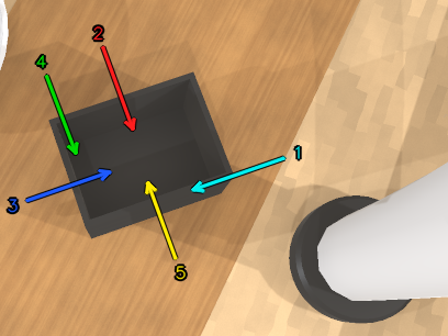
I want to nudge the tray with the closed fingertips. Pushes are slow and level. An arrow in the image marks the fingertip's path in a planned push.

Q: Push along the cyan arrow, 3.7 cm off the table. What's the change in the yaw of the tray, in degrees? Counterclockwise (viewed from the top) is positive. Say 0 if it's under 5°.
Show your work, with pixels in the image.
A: The push goes from (283, 158) to (193, 189).
In the image, it goes mostly left.
The center of mass is at (140, 161). Projected to the push's height, it's at (140, 156).
The push's line passes below the center of mass.
Pushing left, below the center of mass, turns it clockwise.
Answer: -17
